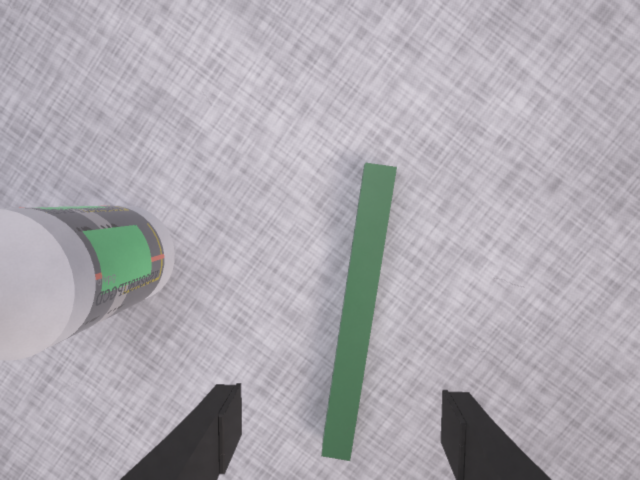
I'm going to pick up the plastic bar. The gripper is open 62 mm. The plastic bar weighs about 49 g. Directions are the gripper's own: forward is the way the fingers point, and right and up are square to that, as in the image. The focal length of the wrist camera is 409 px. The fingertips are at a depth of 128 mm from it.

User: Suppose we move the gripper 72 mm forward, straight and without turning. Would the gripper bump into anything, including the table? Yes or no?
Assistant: No
